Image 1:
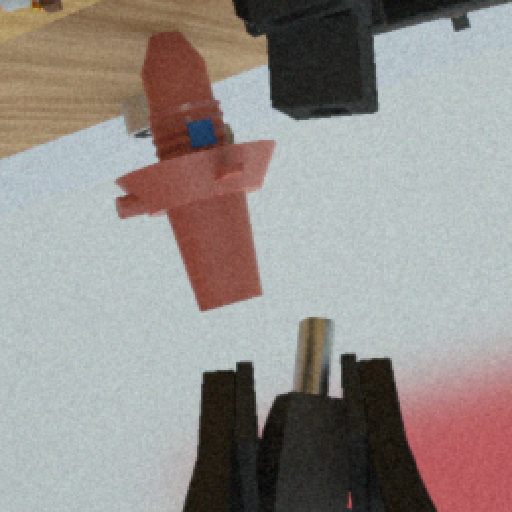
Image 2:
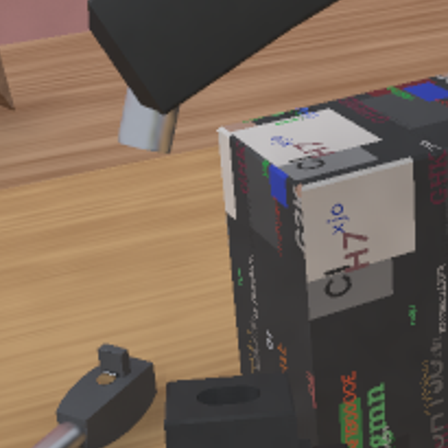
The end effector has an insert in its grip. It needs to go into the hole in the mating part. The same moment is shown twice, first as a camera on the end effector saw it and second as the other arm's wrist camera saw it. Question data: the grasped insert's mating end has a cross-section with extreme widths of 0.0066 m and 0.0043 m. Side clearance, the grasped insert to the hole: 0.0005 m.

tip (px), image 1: [317, 321]
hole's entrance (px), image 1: [327, 111]
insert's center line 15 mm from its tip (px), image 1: [306, 431]
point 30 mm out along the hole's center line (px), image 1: [343, 334]
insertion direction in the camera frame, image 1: [-0.07, -0.99, 0.12]
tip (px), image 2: [143, 147]
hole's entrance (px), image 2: [228, 395]
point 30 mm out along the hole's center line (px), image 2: [210, 138]
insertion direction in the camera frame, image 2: [0.06, 0.98, 0.21]
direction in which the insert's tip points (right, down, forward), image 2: [-0.20, 0.98, 0.07]
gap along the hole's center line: 28.6 mm
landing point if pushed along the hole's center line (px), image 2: [163, 384]
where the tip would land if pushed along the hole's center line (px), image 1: [304, 120]

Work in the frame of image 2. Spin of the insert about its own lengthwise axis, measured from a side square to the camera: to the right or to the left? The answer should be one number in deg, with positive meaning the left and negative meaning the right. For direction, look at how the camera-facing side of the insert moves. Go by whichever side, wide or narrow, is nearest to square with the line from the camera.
+32.9

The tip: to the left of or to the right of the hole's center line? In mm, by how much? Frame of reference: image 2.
7.5 mm left

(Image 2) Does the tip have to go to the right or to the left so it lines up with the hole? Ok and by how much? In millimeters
7.5 mm right

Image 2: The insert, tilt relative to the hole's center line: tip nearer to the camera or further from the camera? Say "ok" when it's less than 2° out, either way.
nearer

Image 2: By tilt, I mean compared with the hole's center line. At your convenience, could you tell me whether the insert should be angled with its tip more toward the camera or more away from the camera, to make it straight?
Away

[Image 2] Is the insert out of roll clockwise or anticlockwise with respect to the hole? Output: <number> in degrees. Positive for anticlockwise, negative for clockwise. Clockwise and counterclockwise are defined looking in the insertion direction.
-31.7

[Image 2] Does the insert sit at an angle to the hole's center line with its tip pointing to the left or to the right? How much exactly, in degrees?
15.7° left

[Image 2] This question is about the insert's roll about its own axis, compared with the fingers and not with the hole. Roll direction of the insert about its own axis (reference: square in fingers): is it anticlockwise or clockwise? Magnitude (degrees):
20.3° clockwise

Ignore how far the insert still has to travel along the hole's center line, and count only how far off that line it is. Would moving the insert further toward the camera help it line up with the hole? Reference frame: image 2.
Yes

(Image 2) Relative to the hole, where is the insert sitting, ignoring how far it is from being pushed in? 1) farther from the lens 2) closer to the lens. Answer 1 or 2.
1
